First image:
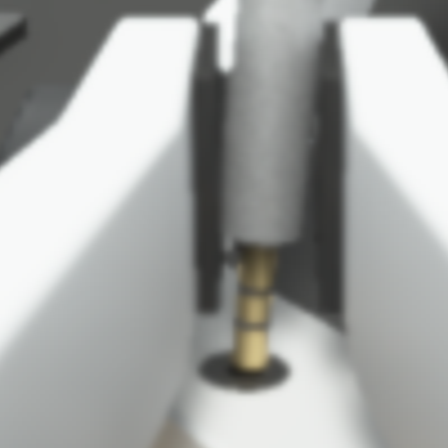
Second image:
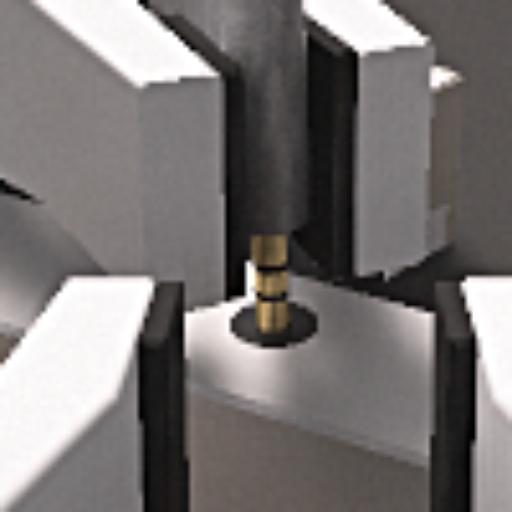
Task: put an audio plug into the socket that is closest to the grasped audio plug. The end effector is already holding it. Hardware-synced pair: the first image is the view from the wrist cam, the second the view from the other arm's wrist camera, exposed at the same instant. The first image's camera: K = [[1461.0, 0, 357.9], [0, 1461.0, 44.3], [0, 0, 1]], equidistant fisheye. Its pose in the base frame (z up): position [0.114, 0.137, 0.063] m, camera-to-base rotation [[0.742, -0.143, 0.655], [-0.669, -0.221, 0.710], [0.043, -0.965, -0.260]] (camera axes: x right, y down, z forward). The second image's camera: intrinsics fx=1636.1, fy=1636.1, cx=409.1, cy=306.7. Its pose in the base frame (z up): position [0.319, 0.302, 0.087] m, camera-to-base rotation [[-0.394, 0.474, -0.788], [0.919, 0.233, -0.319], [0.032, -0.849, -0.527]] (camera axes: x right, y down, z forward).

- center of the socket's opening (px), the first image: (245, 370)
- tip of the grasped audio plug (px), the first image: (248, 365)
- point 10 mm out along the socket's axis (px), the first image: (246, 277)
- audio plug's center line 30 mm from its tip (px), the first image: (274, 63)
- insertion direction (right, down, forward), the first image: [-0.04, 0.96, 0.26]
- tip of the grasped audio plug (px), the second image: (273, 325)
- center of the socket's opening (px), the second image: (274, 323)
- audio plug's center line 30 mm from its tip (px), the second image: (262, 67)
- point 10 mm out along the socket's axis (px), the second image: (272, 239)
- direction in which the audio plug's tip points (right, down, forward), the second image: [-0.01, 0.79, 0.61]
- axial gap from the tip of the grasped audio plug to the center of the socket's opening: 0.3 mm
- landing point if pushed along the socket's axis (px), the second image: (273, 327)
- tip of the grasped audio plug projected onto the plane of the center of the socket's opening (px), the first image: (248, 367)

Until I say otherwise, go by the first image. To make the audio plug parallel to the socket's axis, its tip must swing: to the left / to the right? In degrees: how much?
right, 3°

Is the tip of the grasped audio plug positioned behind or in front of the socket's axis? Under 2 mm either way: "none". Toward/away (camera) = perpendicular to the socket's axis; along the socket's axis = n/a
none

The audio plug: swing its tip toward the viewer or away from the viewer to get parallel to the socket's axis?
away
